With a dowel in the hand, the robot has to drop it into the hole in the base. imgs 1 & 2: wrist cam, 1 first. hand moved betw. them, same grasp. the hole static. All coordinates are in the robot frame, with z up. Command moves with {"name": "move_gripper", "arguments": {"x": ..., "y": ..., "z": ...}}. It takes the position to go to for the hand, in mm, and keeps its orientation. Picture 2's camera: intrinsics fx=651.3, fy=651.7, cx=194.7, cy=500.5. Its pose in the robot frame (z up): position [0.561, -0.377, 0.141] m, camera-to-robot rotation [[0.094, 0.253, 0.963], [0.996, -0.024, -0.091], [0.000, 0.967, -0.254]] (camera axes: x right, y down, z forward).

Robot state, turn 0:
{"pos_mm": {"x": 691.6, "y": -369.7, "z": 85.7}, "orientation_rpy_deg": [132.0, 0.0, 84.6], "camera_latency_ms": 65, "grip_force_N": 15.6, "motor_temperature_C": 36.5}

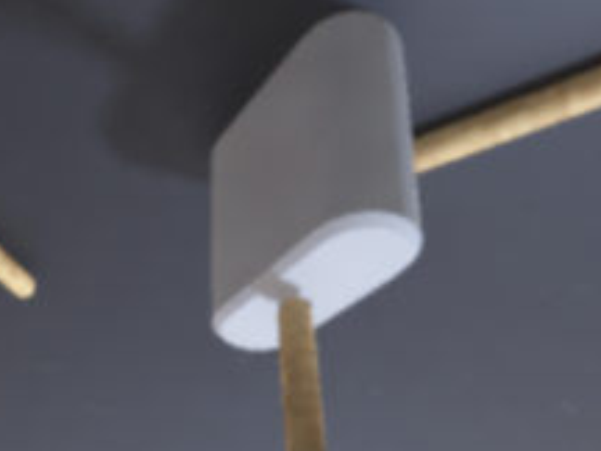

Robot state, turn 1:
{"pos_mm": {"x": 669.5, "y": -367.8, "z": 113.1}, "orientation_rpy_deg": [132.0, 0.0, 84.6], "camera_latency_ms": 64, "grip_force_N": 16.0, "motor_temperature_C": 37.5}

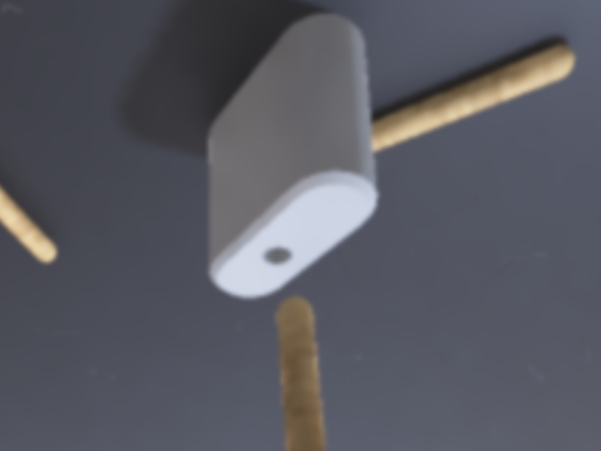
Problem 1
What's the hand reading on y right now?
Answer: -367.8 mm
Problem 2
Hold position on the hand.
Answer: {"name": "move_gripper", "arguments": {"x": 669.5, "y": -367.8, "z": 113.1}}
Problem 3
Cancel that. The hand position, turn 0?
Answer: {"x": 691.6, "y": -369.7, "z": 85.7}
